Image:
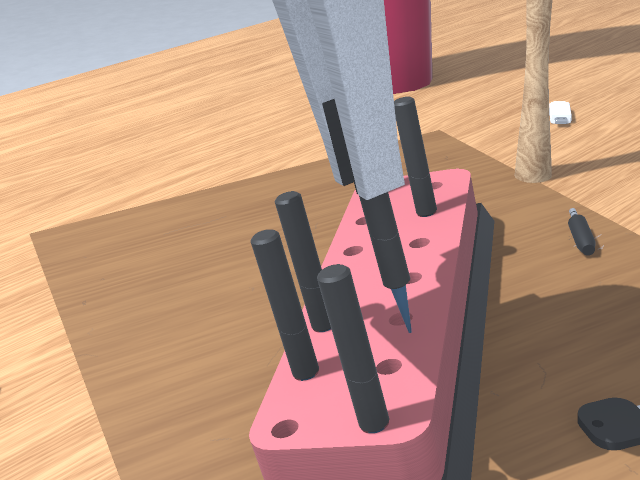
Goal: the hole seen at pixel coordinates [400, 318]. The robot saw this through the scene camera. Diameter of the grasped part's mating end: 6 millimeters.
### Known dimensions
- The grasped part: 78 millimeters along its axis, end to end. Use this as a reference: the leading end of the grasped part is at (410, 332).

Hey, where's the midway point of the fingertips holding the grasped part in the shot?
(368, 182)
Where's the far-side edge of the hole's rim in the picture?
(399, 312)
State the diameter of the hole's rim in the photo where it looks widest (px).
24 px
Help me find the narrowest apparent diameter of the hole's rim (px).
13 px
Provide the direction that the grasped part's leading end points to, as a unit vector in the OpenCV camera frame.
[0.26, 0.88, 0.39]
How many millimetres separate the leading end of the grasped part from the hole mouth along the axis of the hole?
1 mm
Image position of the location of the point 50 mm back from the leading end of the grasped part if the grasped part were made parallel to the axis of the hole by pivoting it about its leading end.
(381, 212)
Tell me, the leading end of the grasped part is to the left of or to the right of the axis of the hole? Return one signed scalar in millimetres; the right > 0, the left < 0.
2
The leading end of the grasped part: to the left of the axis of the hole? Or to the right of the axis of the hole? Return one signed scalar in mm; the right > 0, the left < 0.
2
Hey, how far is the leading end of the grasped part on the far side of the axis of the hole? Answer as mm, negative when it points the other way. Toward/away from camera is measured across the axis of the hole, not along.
-13
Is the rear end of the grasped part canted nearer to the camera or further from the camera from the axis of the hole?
further
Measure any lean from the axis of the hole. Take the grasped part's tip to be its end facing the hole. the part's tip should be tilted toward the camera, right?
no
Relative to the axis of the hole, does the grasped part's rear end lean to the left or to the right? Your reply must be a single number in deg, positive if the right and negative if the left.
-1.3
